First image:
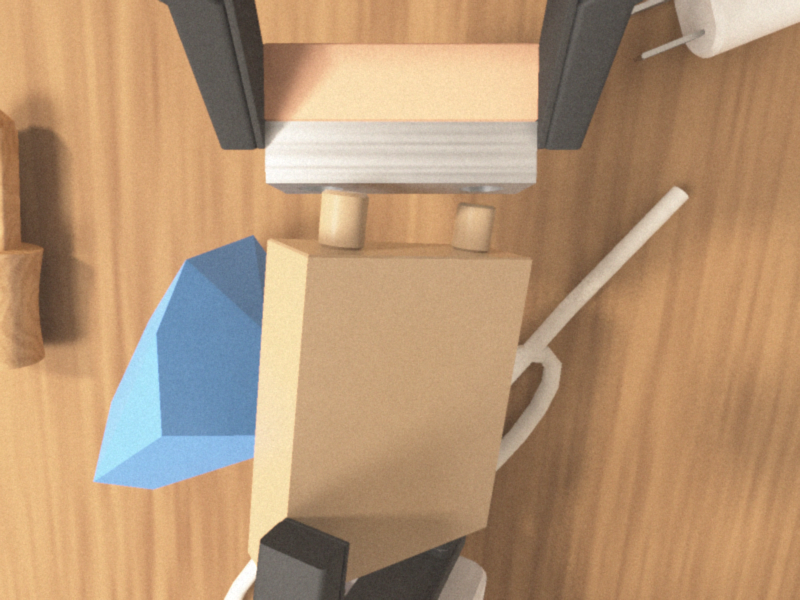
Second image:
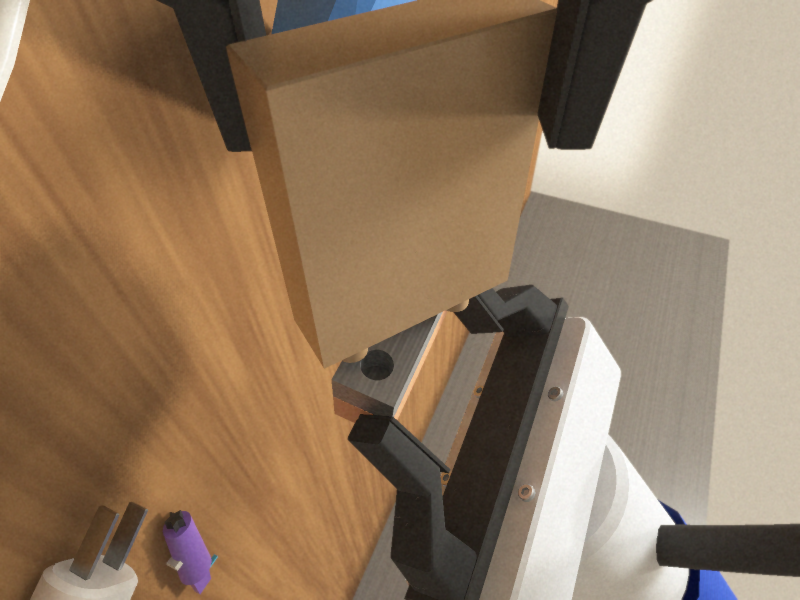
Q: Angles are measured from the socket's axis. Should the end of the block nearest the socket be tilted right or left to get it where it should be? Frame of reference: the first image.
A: left
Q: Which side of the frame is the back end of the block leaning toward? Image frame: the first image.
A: Left
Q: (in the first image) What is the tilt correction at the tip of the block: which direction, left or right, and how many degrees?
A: Left, 7°
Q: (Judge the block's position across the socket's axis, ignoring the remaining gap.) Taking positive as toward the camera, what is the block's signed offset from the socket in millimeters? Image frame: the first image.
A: +2.0 mm
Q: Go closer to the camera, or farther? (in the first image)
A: Farther.
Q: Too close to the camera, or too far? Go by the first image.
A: Too close.
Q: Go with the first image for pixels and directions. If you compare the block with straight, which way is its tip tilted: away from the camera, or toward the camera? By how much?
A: Toward the camera, 8 degrees
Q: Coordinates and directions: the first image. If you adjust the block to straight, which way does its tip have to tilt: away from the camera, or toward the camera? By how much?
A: Away from the camera, 8 degrees
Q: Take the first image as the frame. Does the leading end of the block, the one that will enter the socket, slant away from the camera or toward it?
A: toward
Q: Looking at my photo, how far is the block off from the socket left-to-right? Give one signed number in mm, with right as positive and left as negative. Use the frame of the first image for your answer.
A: +3.1 mm
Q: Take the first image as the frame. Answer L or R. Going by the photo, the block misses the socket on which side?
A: R
